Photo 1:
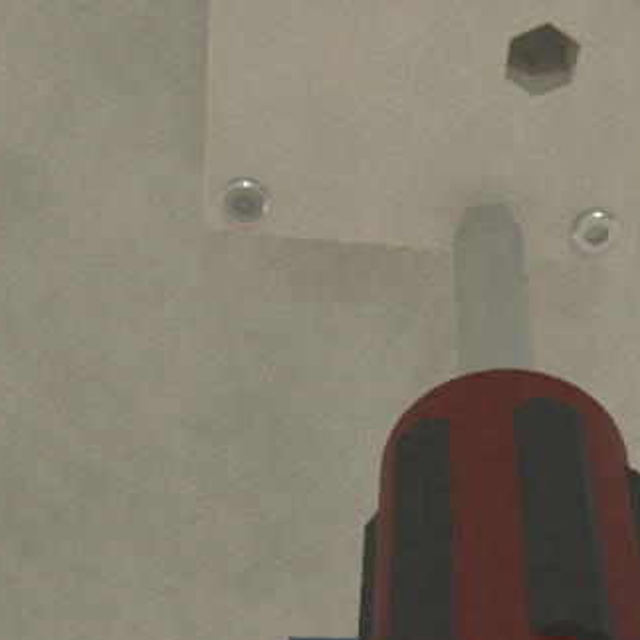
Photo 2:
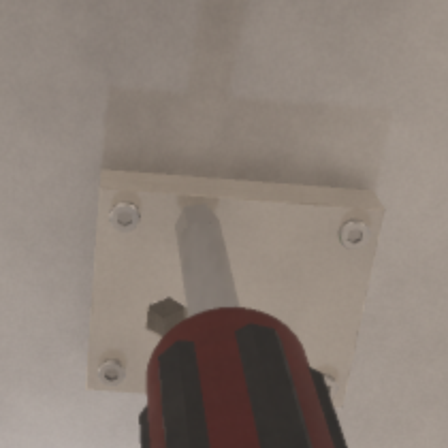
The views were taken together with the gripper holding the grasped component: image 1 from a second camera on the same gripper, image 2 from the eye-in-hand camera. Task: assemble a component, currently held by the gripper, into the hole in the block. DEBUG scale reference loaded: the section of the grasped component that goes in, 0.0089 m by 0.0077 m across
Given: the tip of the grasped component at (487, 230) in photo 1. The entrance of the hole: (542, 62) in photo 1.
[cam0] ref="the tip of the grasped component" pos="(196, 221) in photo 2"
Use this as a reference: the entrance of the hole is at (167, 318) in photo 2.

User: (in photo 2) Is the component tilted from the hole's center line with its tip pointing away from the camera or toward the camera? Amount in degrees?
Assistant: Toward, 5°

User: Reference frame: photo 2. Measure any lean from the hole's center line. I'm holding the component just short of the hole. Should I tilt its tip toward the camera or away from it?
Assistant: Away from the camera.

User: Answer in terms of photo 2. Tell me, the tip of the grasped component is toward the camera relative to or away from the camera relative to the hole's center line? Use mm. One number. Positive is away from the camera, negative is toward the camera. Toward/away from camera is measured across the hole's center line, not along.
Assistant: -21

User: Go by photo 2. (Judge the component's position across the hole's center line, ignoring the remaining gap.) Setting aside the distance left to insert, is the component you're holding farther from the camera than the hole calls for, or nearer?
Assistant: Nearer

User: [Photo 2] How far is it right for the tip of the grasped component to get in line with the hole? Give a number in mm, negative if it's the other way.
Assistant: -8

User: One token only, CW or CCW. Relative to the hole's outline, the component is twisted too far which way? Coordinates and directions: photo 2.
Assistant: CW

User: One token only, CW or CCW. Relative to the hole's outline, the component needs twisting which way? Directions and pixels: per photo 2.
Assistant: CCW

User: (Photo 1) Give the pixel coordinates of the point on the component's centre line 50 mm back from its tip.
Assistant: (500, 436)

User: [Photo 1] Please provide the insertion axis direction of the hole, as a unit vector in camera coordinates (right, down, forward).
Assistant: [0.04, -0.63, 0.78]

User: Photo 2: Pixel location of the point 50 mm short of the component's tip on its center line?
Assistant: (222, 353)

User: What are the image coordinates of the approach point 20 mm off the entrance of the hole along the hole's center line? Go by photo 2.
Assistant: (170, 362)

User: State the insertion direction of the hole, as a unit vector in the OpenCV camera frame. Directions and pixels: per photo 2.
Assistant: [0.01, -0.48, 0.88]

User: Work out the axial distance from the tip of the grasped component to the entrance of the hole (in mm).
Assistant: 2 mm

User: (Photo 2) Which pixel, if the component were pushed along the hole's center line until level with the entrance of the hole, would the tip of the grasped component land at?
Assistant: (196, 218)

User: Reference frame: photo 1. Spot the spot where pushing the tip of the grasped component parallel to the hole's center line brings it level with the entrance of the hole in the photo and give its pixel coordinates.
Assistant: (486, 222)

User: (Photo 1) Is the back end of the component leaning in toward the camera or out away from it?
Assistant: toward

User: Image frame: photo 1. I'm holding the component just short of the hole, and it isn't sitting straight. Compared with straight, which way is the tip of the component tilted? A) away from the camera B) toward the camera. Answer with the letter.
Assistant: A
